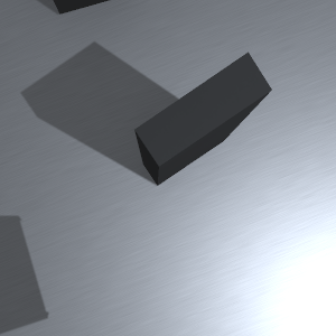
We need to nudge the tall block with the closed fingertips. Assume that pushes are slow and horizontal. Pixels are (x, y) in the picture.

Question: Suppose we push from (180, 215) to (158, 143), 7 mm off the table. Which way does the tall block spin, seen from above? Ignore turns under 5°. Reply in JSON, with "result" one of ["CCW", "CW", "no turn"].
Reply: {"result": "CW"}
